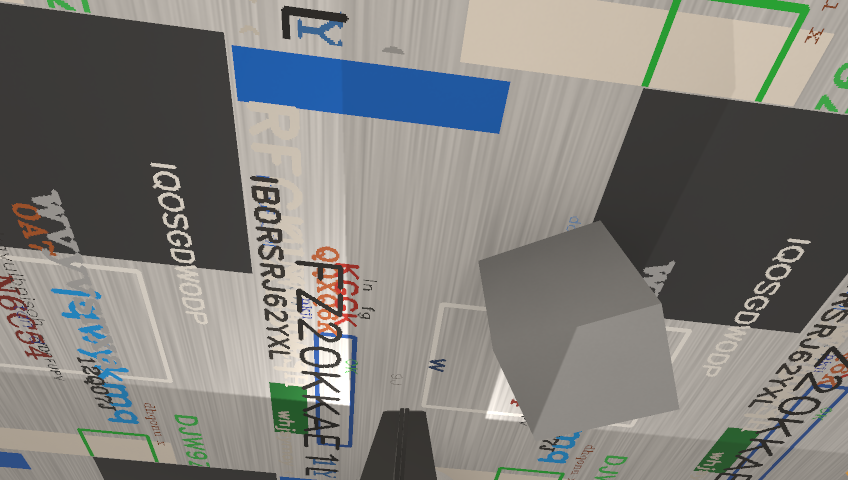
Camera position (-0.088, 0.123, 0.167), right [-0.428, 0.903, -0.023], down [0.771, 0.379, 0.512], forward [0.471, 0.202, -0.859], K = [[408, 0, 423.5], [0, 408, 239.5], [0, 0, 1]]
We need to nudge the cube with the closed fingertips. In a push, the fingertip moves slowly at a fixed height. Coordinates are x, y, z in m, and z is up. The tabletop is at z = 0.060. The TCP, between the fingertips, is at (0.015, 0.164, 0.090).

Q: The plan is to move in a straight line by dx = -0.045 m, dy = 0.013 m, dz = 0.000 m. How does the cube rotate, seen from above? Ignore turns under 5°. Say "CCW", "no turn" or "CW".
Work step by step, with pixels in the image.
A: The push goes from (405, 421) to (524, 337).
In the image, it goes mostly right.
The center of mass is at (568, 327). Projected to the push's height, it's at (580, 356).
The push's line passes above the center of mass.
Pushing right, above the center of mass, turns it clockwise.
Answer: CW

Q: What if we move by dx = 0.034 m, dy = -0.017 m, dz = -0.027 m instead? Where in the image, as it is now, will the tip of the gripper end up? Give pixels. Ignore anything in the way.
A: (334, 394)
